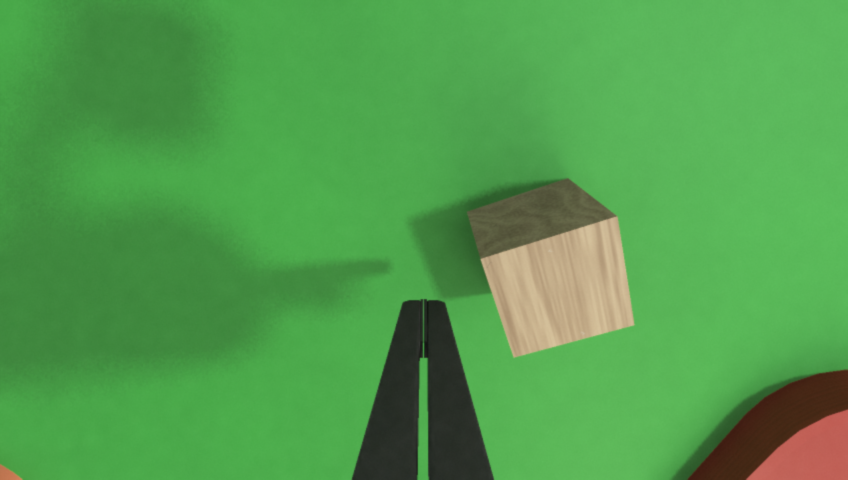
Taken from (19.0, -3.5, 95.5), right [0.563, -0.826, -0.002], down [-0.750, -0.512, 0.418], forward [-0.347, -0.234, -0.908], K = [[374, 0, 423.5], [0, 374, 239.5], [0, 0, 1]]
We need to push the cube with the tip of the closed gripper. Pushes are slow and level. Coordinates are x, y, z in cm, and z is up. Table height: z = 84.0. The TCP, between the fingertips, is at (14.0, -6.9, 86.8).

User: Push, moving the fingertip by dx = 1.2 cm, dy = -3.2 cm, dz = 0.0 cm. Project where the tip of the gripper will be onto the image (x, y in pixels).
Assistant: (539, 331)

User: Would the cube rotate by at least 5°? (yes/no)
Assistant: yes

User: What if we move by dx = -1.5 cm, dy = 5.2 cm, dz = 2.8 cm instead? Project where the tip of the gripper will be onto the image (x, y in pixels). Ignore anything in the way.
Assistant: (157, 315)

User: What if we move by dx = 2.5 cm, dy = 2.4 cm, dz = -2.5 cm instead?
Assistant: (405, 164)

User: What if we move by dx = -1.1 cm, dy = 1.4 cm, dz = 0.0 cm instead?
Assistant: (361, 309)

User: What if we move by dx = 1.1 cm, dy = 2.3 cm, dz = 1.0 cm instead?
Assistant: (367, 251)

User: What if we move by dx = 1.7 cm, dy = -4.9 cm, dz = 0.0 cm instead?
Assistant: (594, 345)

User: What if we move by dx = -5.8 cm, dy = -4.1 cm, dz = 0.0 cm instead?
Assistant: (428, 470)
